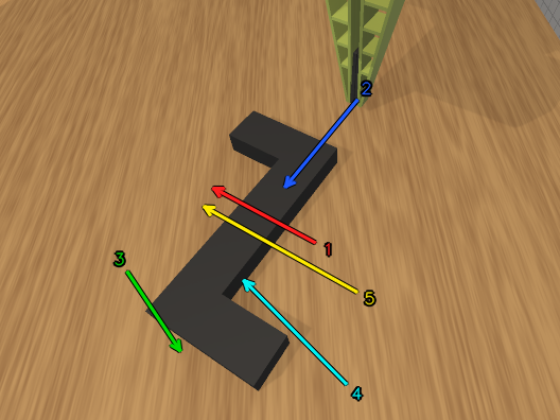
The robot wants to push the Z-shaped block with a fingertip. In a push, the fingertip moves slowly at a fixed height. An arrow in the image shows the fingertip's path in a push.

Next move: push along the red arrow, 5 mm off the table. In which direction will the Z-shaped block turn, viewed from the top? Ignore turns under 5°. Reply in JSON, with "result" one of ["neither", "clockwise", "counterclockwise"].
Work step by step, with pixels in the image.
The push goes from (314, 242) to (213, 188).
In the image, it goes mostly left.
The center of mass is at (255, 225).
The push's line passes above the center of mass.
Pushing left, above the center of mass, turns it counterclockwise.
Answer: {"result": "counterclockwise"}
